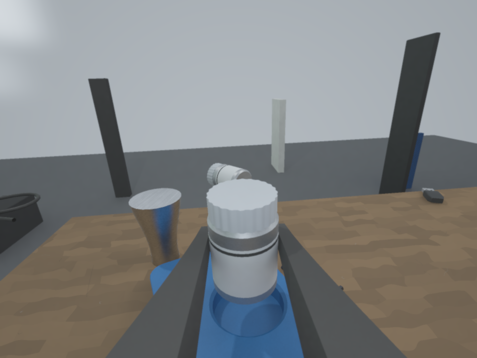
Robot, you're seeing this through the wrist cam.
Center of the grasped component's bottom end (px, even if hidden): [245, 279]
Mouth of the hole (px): [247, 300]
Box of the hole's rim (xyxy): [212, 274, 284, 333]
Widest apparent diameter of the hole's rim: 72 px
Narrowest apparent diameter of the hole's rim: 59 px
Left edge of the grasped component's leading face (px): [217, 280]
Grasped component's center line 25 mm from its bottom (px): [243, 245]
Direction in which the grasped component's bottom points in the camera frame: [0.04, 0.92, 0.39]
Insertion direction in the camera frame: [0.04, 0.94, 0.35]
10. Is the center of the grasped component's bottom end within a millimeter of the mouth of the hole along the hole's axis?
No
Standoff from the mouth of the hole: 15 mm
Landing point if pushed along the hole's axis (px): [245, 299]
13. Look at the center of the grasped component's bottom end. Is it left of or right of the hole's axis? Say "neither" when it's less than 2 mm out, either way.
neither
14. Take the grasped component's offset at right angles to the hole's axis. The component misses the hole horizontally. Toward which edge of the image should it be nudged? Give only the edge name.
right
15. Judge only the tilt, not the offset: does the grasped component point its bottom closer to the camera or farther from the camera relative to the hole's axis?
Farther
